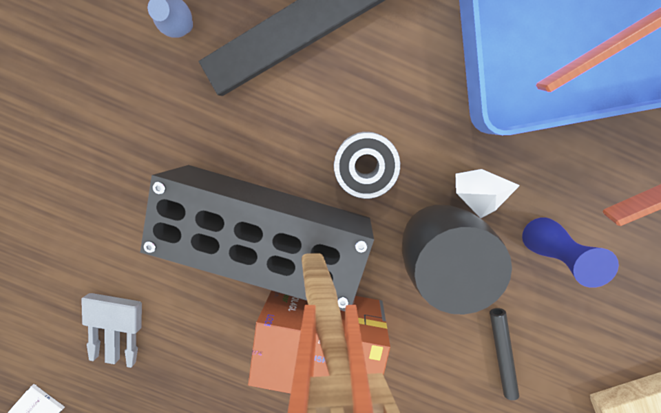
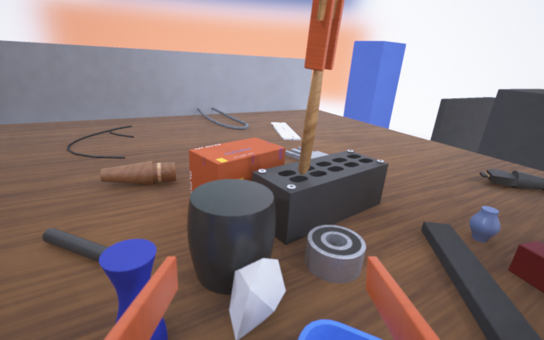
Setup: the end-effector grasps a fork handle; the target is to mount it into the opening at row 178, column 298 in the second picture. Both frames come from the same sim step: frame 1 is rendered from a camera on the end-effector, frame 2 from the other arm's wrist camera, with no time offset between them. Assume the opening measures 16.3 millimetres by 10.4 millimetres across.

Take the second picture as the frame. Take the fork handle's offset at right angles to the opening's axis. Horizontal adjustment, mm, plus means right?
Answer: -3.0 mm
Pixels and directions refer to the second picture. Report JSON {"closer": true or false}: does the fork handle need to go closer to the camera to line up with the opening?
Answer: {"closer": true}
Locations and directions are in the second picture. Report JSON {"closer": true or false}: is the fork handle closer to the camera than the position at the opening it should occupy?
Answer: {"closer": false}
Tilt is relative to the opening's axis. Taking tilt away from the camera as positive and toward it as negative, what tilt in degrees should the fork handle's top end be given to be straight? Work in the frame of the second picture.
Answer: +12°
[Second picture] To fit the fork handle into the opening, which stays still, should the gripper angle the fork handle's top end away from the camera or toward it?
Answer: Angle the top end 12 degrees away from the camera.
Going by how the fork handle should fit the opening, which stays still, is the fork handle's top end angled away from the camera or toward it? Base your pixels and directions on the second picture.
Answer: The top end is angled 12 degrees toward the camera.
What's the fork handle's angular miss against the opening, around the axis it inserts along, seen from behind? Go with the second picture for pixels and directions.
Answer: 15 degrees counterclockwise
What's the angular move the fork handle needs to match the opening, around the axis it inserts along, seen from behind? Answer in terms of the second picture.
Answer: 15 degrees clockwise
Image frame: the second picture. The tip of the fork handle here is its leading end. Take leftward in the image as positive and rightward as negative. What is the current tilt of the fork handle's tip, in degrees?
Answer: 2°
